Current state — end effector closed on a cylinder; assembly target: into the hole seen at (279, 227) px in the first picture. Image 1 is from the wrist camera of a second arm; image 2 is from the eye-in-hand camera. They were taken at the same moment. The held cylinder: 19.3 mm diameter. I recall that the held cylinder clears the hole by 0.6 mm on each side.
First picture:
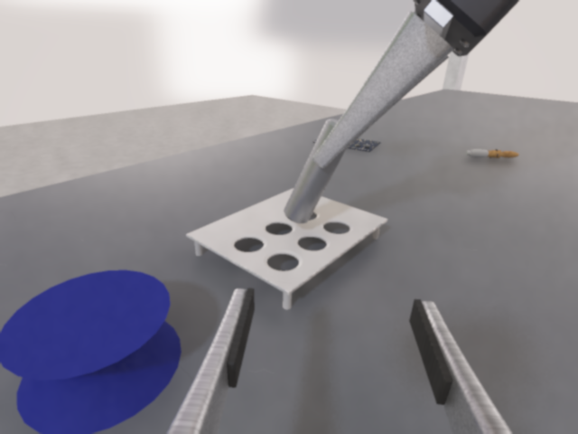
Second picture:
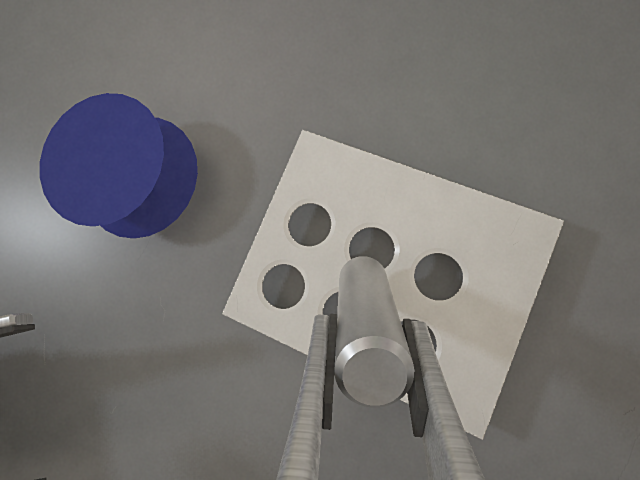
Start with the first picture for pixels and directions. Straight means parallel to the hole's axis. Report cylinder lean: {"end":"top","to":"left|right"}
{"end":"top","to":"right"}
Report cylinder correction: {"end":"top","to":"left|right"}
{"end":"top","to":"left"}
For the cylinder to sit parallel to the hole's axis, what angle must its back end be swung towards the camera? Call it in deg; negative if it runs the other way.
-1
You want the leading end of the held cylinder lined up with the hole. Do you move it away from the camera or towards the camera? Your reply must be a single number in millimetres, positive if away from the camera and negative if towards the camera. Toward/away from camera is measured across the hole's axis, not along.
6.8
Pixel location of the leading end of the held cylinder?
[294, 217]
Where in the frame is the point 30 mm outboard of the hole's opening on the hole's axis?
[279, 189]
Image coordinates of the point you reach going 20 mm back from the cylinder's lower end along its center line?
[306, 193]
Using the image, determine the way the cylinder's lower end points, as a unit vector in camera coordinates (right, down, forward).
[-0.40, 0.81, 0.43]
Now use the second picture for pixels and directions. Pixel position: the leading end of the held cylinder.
[362, 277]
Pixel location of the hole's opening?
[371, 249]
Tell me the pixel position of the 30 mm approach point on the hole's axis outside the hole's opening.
[368, 240]
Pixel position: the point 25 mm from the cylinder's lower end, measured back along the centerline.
[365, 300]
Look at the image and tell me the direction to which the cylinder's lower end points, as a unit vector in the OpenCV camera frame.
[0.07, -0.21, 0.97]
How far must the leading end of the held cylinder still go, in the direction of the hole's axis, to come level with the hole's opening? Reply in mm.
11.9 mm
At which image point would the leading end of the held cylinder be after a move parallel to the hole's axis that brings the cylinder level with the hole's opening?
[364, 278]
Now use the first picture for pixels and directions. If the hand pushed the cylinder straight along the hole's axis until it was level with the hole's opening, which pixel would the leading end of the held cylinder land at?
[294, 232]
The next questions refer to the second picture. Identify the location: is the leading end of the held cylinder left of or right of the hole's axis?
left
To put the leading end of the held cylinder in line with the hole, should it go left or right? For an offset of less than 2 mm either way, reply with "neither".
right
